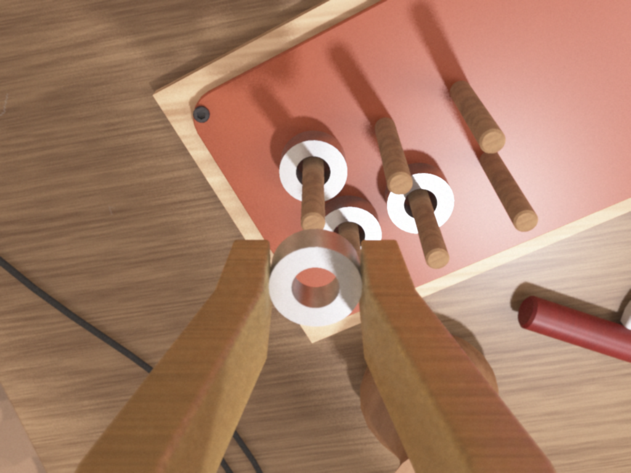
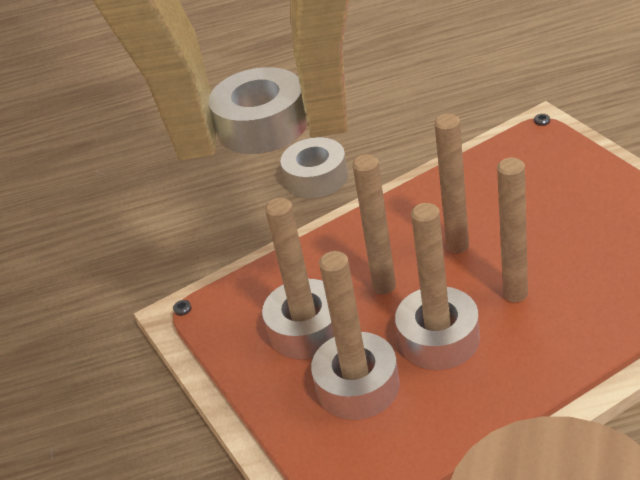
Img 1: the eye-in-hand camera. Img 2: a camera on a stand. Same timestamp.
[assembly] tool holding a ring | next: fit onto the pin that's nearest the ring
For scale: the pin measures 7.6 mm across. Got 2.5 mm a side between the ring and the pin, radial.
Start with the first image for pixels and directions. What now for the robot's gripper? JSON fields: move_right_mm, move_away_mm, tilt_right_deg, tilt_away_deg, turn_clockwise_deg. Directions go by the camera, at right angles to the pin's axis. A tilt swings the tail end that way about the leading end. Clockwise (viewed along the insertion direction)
{"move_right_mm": -0.8, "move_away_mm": 0.4, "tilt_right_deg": 0, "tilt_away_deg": 0, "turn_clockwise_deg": 0}
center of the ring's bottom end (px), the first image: (315,267)
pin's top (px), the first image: (312,224)
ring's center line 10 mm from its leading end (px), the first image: (315,286)
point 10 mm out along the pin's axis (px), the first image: (312,240)
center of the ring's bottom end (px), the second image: (262,127)
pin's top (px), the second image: (277,204)
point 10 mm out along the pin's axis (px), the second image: (271,176)
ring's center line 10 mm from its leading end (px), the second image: (255,95)
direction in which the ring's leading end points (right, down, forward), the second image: [0.15, 0.75, 0.65]
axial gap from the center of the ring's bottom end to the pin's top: 26 mm
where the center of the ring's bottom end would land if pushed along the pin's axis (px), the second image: (280,203)
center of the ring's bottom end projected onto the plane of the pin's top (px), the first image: (315,223)
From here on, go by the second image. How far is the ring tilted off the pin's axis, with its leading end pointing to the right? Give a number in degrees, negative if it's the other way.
0
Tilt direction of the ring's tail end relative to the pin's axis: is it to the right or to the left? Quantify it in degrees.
0 deg
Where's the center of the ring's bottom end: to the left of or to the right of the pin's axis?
right
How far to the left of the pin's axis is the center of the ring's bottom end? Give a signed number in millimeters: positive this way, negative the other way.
-1
